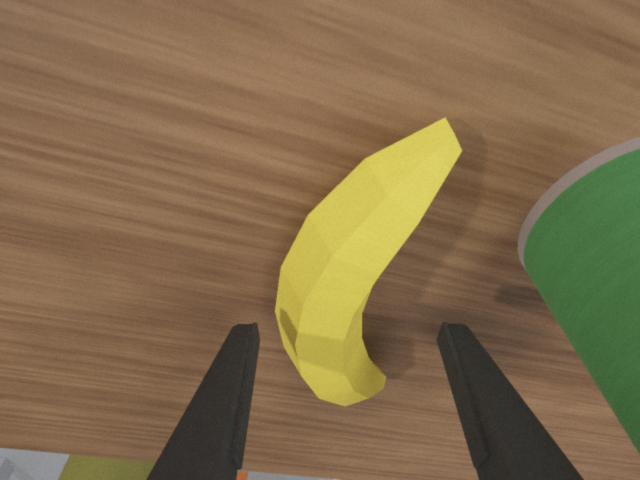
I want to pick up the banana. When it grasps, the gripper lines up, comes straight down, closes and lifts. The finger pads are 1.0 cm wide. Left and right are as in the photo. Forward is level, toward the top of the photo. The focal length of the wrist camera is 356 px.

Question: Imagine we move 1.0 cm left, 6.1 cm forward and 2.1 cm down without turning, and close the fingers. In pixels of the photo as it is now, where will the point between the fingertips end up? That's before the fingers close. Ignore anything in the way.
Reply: [317, 125]

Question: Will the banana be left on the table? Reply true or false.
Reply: true

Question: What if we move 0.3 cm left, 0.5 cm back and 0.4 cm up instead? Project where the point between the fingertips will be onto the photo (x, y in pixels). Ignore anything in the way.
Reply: [340, 348]

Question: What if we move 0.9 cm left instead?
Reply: [320, 330]

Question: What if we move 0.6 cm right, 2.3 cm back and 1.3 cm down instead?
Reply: [360, 337]

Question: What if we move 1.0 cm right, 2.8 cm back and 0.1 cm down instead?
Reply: [371, 370]
